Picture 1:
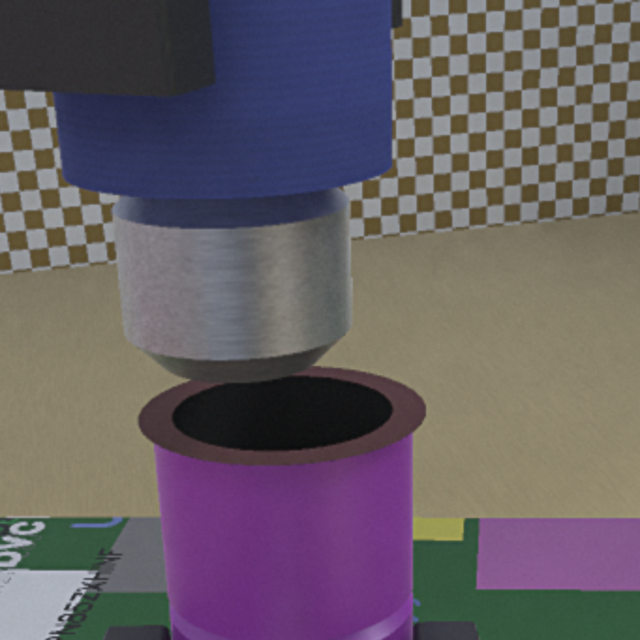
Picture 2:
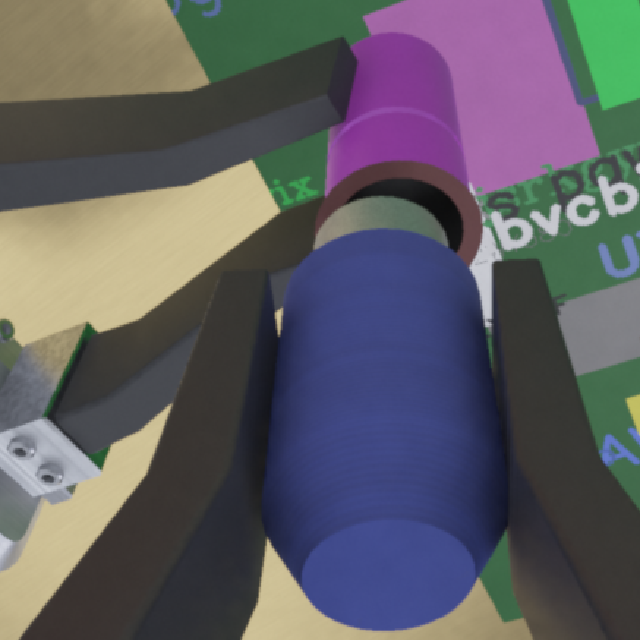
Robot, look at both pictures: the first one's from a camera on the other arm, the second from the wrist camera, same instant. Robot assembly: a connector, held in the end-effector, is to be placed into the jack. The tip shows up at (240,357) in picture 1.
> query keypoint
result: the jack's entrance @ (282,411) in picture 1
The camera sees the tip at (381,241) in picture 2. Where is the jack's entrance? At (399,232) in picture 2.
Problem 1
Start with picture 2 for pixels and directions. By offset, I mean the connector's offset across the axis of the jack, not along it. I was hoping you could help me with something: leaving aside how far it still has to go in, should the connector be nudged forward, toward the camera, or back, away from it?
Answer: back
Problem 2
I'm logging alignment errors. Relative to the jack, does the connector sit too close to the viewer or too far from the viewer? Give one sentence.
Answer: It sits too close to the viewer.
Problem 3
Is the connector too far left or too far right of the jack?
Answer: left
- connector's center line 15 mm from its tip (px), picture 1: (228,152)
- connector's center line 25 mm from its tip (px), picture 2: (384,374)
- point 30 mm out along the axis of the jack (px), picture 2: (407,388)
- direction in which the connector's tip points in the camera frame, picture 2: [-0.06, -0.54, 0.84]
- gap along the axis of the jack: 4.8 mm
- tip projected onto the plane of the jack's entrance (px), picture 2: (380,220)
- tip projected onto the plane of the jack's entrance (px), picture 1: (244,417)
